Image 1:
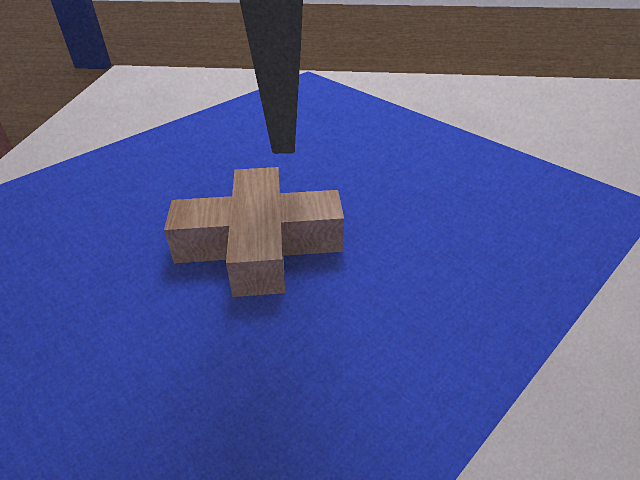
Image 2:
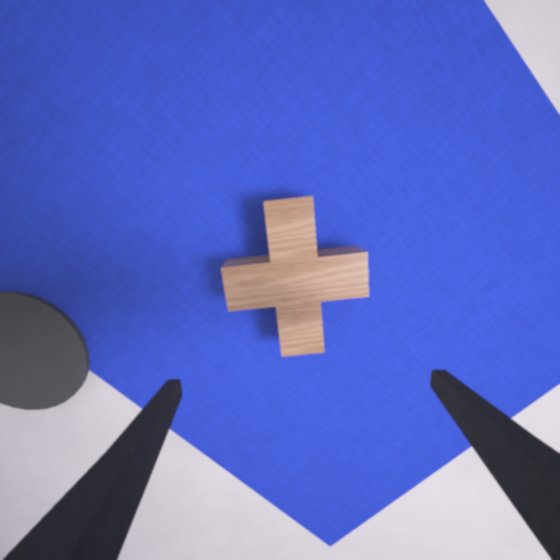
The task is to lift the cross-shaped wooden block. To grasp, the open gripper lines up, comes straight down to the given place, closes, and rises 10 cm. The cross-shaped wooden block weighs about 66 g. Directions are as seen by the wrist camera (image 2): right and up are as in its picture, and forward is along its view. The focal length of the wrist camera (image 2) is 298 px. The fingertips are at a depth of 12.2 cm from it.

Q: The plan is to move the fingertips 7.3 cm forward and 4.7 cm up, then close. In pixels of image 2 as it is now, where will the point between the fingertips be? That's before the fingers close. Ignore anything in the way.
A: (295, 271)

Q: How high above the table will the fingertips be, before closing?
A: 0.9 cm

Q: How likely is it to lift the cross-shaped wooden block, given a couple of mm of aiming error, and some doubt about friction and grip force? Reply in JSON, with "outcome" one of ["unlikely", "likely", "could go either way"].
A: {"outcome": "likely"}

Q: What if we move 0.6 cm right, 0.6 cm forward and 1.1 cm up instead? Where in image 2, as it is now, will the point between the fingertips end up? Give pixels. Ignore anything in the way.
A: (318, 350)

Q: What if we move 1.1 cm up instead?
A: (306, 354)

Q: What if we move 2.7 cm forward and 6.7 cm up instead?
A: (301, 228)

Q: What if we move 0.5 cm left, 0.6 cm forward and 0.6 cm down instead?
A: (292, 390)

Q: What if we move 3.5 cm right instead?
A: (391, 381)

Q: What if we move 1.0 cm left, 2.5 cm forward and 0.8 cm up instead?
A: (281, 347)

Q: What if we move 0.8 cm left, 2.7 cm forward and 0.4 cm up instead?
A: (285, 355)

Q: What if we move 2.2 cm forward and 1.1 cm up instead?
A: (302, 343)
